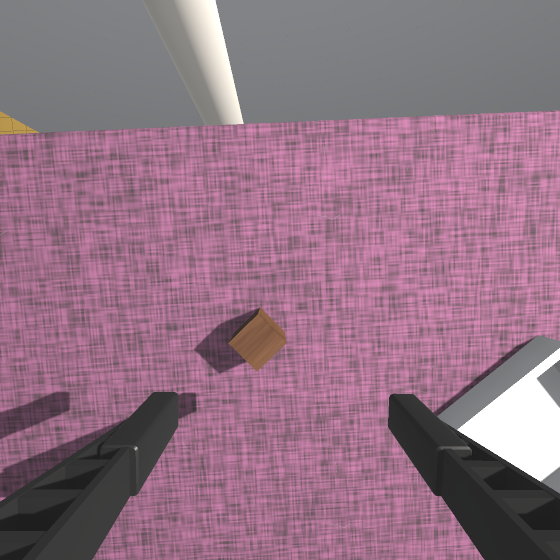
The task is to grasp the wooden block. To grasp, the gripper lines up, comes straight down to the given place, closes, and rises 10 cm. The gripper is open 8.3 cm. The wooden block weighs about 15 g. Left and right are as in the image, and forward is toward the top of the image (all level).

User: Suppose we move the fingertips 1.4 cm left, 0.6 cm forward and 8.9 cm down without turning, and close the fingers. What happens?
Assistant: It's held firmly, and lifts cleanly.

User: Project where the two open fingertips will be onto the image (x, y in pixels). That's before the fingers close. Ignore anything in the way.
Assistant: (204, 334) and (318, 335)

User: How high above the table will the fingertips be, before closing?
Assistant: 2.0 cm
